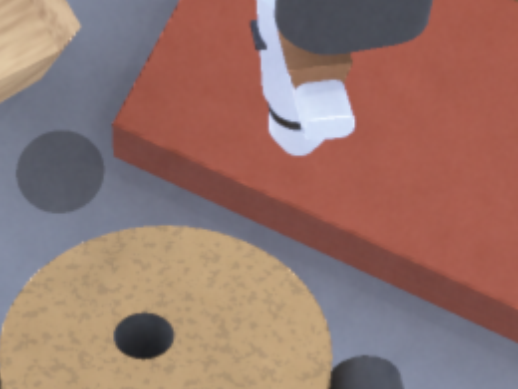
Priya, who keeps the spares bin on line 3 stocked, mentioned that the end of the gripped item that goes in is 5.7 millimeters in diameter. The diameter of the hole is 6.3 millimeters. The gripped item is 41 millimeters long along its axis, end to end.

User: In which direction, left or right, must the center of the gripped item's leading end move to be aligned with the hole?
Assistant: Left
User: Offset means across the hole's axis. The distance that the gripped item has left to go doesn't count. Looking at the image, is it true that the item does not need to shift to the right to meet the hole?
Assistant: Yes
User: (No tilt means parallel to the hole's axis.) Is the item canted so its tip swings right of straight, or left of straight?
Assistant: Right
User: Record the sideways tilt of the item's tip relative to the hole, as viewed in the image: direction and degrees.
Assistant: Right, 3°
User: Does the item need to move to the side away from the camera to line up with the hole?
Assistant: No
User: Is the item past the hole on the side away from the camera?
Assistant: Yes
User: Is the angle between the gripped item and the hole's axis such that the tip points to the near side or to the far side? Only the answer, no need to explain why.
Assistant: Far side
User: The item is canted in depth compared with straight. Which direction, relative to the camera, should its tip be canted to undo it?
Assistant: Toward the camera
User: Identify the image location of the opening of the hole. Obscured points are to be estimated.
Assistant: (143,335)
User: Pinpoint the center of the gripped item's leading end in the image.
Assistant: (298,142)
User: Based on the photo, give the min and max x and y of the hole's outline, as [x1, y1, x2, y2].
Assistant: [113, 312, 174, 359]
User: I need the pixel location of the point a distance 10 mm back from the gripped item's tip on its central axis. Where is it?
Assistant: (300,69)
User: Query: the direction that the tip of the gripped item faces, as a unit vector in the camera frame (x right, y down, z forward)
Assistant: [0.06, 0.73, 0.68]
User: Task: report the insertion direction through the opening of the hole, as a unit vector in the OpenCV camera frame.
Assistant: [0.00, 0.84, 0.54]
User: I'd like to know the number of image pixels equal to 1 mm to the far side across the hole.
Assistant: 7.6
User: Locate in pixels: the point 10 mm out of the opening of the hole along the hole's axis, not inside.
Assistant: (142,264)
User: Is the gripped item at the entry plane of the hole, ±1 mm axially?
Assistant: No
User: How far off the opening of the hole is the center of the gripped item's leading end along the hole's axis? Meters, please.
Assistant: 0.0220 m
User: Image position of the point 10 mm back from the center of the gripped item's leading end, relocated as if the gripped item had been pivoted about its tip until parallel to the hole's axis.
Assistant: (304,55)
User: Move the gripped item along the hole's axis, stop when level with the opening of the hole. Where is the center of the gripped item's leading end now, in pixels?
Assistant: (285,307)
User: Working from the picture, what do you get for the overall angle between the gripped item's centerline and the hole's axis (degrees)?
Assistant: 11°
